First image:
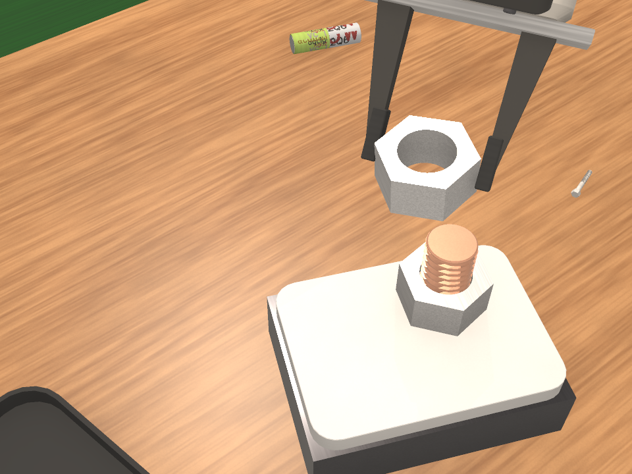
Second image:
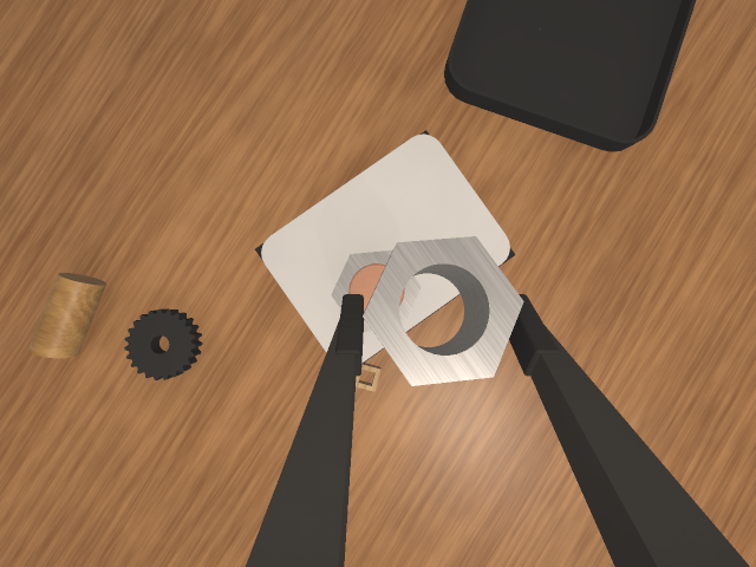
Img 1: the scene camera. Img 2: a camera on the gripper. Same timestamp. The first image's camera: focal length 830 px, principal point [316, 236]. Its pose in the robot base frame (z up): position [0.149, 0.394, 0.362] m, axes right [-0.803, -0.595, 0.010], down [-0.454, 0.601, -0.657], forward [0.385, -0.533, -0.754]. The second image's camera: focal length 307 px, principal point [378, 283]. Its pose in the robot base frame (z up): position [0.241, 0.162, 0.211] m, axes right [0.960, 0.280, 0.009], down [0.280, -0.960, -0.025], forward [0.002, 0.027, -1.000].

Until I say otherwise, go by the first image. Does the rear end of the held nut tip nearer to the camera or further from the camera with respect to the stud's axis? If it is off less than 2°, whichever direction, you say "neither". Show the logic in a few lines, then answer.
Leading end at [424, 183]
20 mm back along its center line: [427, 151]
If it were straight, that would be at [430, 149]
The difference has a component of 2.2 px nearer to the camera
At about 1.65 px/mm, that's 2.2 / 1.65 = 1.3 mm
Its rear end leans asin(1.3 / 20) = 4° that way, so its leading end points further from the camera
Answer: Nearer
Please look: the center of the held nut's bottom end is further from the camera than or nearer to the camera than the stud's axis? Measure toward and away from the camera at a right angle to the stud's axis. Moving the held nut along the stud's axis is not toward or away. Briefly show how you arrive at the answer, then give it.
Leading end at [424, 183], stud at [452, 242]
Gap along the axis ≈ 24.8 mm
Pushed straight on, it lands at [419, 222]
Its miss has a component of 14.0 px further from the camera
Scale that way ≈ 1.65 px/mm
Offset = 14.0 / 1.65 = 8.5 mm
Answer: Further
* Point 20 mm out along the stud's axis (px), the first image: [458, 211]
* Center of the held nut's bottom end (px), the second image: [428, 309]
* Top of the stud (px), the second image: [376, 291]
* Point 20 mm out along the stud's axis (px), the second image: [376, 291]
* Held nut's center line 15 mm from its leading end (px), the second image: [439, 309]
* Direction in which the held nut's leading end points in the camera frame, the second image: [-0.06, 0.10, 0.99]
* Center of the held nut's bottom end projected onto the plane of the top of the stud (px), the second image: [417, 306]
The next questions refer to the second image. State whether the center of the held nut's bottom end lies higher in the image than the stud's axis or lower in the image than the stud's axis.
Lower
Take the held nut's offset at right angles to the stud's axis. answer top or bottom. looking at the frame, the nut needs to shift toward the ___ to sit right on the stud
top
